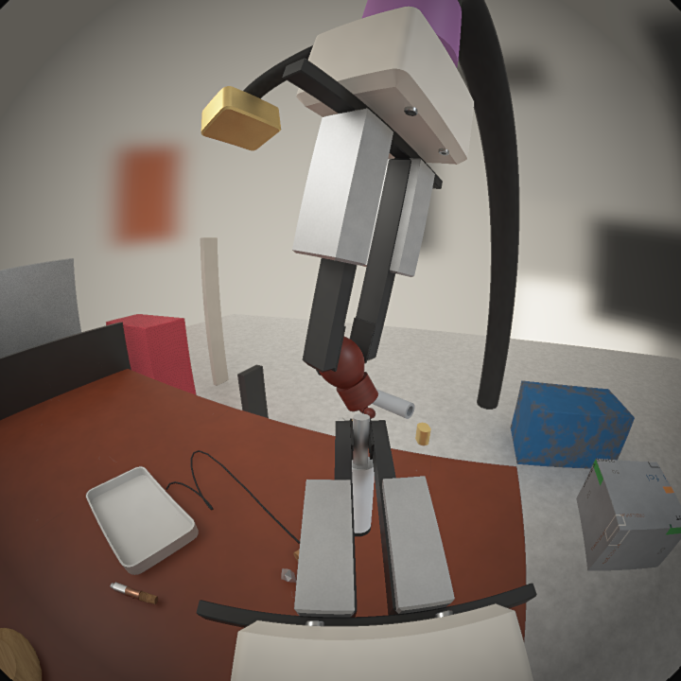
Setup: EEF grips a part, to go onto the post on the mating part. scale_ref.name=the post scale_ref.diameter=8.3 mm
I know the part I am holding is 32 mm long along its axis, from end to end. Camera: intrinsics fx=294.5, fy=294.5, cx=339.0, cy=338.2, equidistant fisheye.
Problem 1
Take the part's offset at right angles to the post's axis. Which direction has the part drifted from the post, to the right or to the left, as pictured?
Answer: It has drifted to the right.
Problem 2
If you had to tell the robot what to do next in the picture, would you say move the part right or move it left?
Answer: I'd say move it left.
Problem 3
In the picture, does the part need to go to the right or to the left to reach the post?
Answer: It needs to go to the left.
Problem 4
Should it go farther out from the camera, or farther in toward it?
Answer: Farther out from the camera, 7 mm.
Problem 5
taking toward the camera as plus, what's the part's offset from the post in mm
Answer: +7 mm
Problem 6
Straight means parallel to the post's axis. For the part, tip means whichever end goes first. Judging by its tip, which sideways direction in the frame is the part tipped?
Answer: Right
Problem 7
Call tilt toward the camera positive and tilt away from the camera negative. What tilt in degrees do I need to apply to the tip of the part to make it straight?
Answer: +5°
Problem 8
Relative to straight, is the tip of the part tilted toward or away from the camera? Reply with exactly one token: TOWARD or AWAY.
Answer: AWAY
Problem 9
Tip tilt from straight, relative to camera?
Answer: 5° away from the camera.
